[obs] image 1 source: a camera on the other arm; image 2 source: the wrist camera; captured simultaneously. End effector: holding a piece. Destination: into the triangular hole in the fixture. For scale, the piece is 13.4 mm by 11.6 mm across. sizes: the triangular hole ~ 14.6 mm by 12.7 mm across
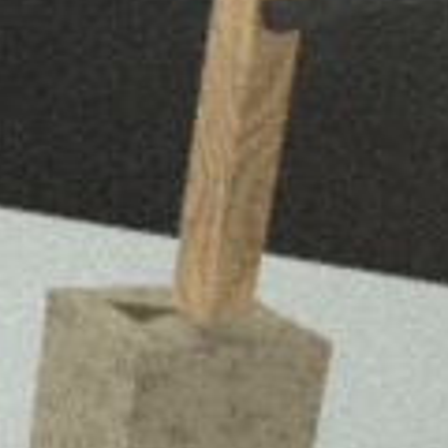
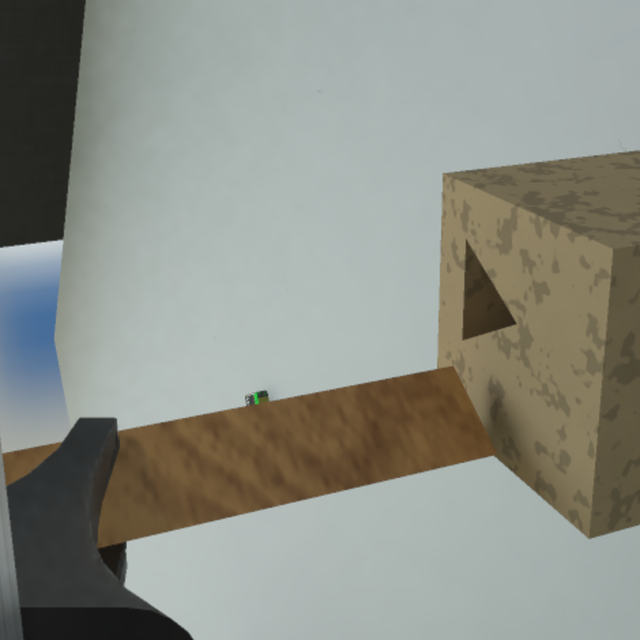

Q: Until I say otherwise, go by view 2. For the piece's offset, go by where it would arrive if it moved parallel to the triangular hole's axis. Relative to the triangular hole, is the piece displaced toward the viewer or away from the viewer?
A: Away from the viewer
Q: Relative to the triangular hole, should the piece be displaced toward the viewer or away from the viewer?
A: Toward the viewer
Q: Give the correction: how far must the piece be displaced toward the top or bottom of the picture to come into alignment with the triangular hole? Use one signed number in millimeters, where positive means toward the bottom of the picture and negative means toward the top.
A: -15 mm
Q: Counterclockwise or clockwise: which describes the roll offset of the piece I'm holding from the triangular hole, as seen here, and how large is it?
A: Clockwise, 2°.
